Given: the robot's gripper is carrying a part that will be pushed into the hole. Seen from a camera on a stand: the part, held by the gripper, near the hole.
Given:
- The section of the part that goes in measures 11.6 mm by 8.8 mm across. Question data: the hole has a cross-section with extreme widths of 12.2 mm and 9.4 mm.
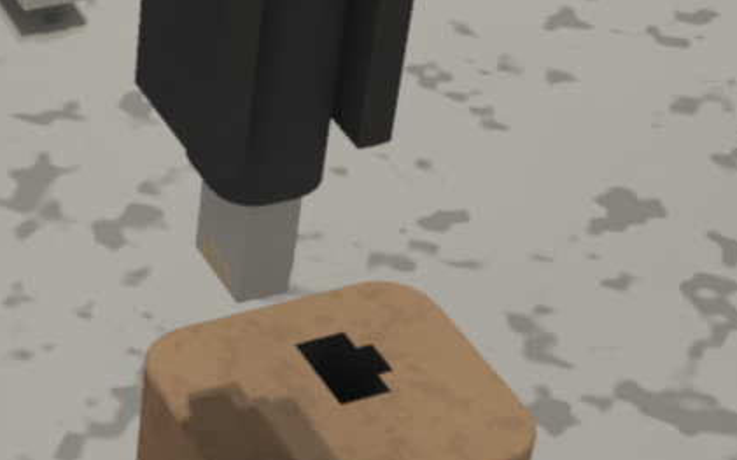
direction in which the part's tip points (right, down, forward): [-0.02, 0.78, 0.62]
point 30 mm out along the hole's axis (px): (373, 173)

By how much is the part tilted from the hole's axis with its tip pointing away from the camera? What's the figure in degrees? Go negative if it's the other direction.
-1
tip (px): (240, 270)
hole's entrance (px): (342, 367)

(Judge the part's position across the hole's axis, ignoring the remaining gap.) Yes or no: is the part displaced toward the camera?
Yes
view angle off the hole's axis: 49°
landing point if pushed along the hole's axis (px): (227, 380)
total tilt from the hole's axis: 1°
